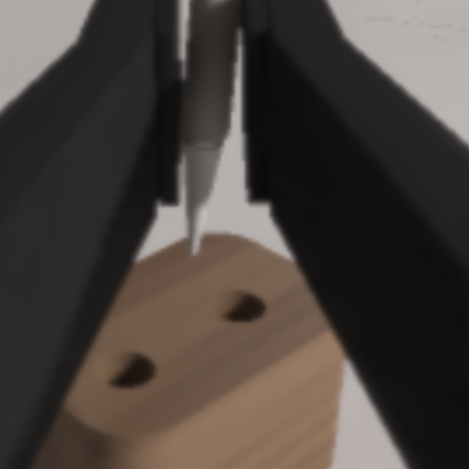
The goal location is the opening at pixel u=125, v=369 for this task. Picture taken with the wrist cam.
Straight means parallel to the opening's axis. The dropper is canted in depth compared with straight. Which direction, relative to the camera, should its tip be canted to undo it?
Toward the camera
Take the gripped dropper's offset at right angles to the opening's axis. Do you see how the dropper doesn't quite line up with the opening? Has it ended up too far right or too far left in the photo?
It's ended up too far right.
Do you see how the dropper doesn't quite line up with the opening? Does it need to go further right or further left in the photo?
It needs to go further left.
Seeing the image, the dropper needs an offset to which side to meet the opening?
The left
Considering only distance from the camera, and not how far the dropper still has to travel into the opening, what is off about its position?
It is too far from the camera
